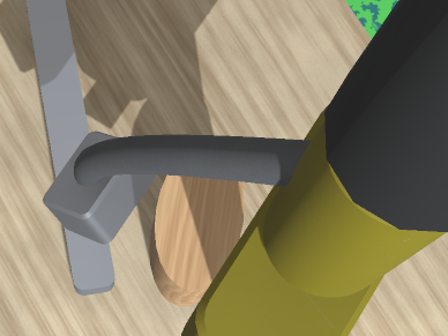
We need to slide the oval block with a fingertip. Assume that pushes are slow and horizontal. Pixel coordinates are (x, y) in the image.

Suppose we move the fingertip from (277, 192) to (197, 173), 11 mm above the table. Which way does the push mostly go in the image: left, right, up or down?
left

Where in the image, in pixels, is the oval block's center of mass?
(194, 227)

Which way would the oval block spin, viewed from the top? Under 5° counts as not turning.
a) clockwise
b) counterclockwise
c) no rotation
b
